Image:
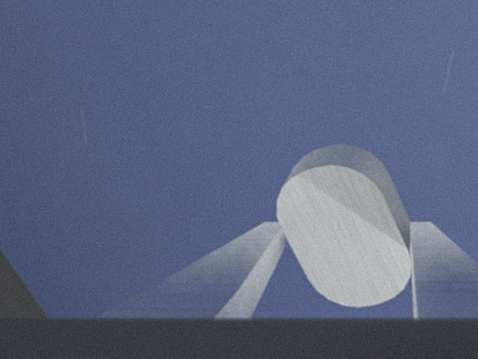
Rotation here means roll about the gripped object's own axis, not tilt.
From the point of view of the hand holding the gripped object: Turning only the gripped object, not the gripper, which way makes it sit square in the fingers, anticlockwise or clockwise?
Clockwise
